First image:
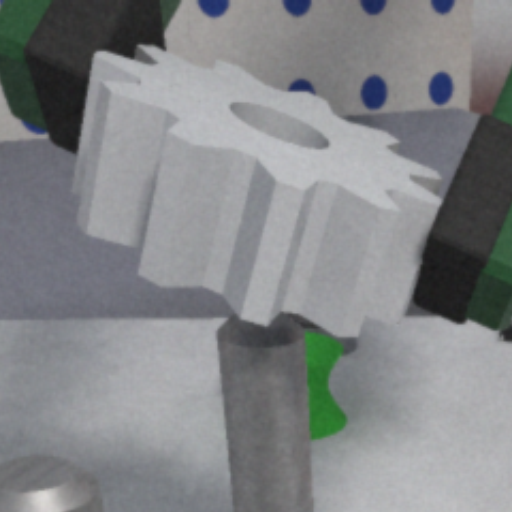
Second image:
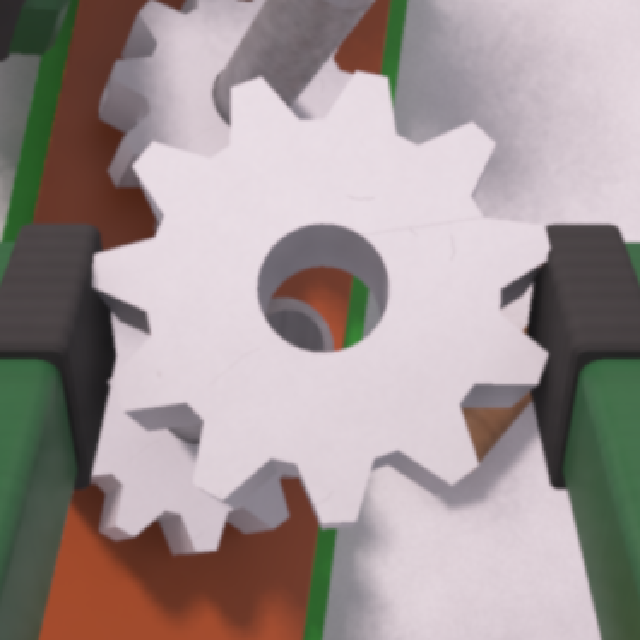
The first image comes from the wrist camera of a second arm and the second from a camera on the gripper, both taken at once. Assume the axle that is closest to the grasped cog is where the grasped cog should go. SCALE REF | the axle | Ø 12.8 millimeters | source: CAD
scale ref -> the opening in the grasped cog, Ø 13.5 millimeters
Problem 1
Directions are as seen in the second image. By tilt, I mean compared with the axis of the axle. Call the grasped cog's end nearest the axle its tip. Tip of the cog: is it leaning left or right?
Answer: Right.

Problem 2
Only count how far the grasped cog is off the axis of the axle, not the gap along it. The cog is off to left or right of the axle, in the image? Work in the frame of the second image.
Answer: Right

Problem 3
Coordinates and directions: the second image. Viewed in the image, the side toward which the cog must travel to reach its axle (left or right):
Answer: Left

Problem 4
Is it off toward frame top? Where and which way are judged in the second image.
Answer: Yes

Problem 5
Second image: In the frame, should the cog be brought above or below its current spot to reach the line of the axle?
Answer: Below

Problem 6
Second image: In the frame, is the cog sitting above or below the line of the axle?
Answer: Above
